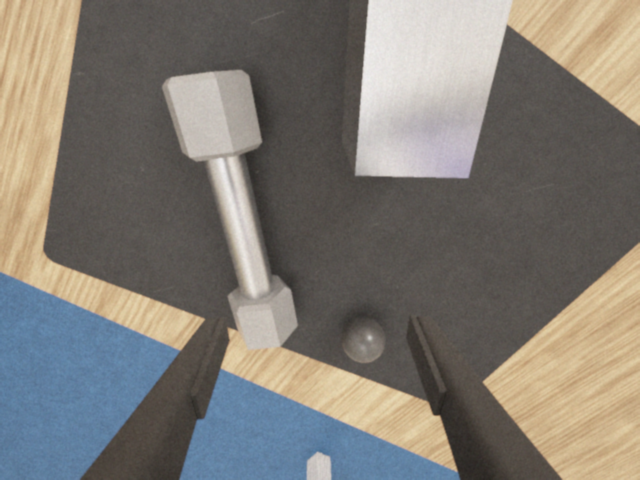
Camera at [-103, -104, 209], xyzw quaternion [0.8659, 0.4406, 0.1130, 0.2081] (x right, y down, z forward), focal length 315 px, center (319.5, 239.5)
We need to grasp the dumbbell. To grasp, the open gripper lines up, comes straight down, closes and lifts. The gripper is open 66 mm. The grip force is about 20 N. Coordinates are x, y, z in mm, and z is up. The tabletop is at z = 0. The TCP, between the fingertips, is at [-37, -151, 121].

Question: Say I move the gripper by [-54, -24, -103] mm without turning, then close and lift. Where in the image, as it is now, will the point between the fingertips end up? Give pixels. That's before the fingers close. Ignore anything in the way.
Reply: [234, 172]

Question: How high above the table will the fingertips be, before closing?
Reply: 18 mm

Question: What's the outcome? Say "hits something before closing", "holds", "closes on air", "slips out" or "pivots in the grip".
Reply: pivots in the grip

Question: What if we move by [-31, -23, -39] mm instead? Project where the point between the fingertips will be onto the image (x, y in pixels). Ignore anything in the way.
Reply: [237, 250]

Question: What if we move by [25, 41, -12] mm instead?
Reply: [437, 299]
